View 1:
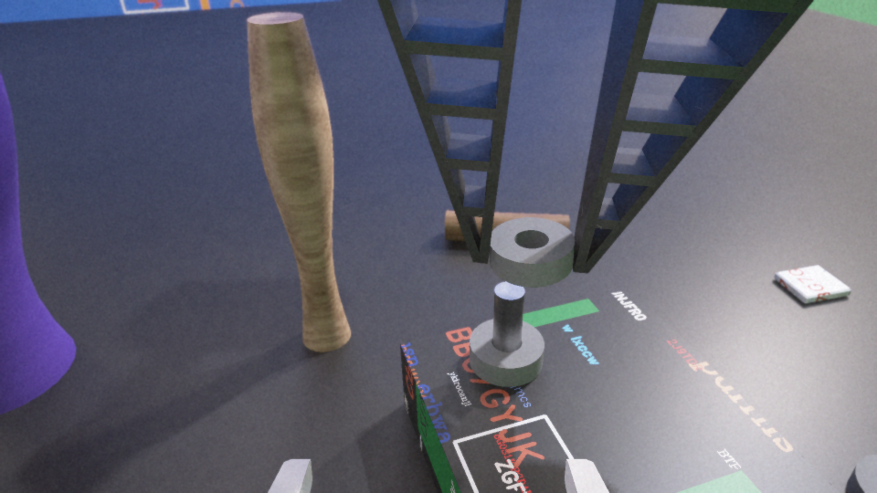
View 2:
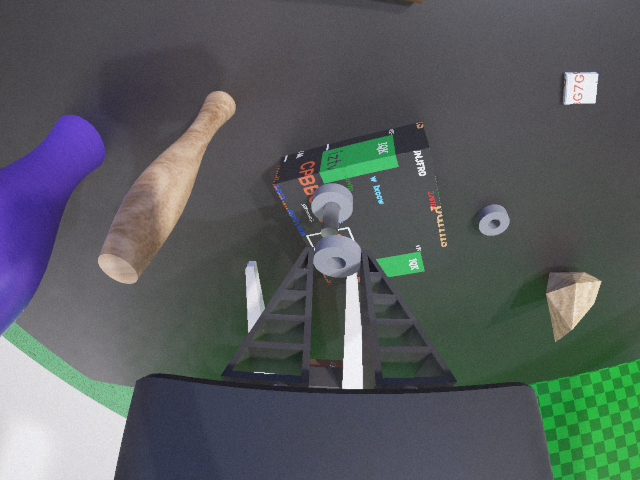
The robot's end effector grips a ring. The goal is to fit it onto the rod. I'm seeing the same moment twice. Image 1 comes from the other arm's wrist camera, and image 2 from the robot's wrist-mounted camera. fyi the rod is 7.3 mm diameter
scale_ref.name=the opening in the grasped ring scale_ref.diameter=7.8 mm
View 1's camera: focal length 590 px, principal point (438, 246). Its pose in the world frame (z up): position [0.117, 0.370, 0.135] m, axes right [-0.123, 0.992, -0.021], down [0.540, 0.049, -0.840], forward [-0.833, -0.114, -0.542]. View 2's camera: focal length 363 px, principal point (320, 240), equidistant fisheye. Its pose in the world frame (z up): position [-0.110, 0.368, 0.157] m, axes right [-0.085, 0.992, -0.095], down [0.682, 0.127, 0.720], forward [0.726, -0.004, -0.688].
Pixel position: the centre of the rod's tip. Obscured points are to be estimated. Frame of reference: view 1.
(509, 290)

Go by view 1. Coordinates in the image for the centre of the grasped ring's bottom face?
(530, 263)

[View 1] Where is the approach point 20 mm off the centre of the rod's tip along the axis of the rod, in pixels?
(513, 219)

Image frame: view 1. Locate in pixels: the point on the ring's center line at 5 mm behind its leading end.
(531, 245)

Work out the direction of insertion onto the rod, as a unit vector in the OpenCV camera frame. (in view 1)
[0.02, 0.84, 0.54]

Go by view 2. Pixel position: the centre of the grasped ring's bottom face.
(338, 250)

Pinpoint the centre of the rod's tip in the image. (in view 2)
(329, 233)

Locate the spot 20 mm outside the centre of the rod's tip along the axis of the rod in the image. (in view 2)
(325, 269)

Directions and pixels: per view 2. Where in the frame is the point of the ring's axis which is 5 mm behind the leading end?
(337, 259)

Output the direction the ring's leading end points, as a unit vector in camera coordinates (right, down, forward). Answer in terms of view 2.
[0.14, -0.73, 0.67]

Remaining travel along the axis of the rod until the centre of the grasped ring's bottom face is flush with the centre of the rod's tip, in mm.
8.7 mm

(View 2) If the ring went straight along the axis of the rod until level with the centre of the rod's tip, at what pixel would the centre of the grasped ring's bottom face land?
(339, 235)

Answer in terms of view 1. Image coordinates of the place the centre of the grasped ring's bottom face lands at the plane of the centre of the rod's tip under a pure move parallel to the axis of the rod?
(528, 292)

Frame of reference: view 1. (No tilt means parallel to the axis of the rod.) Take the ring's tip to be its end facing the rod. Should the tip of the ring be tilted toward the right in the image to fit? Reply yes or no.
no

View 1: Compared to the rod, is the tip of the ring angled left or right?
Right.

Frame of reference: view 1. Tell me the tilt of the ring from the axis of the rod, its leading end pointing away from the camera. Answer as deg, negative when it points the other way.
+1

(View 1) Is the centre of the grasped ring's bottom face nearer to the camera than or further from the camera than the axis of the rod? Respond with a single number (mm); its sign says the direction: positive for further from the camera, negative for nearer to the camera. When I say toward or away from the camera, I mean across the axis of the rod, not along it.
-0.4
